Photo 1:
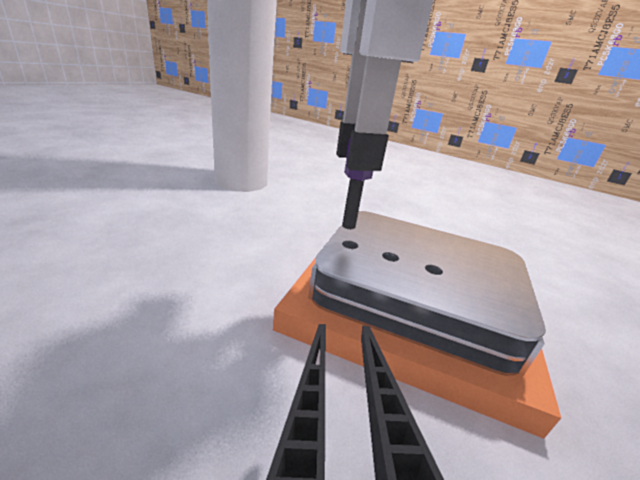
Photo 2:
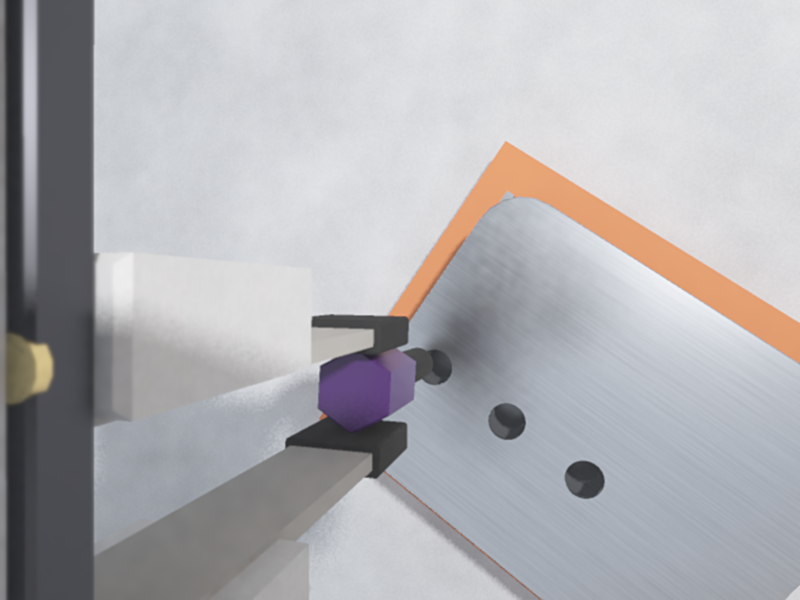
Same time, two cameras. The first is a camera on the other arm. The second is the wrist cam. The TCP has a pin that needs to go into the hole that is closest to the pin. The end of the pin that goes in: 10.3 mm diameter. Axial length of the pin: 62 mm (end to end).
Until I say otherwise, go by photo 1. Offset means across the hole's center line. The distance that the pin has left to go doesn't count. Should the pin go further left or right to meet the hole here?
right
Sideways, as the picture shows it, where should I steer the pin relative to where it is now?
Further right
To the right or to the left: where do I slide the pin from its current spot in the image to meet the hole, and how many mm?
To the right, 3.5 mm
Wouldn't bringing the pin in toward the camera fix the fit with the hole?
Yes
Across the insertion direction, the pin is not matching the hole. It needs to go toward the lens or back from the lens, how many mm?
Toward the lens, 1.9 mm.
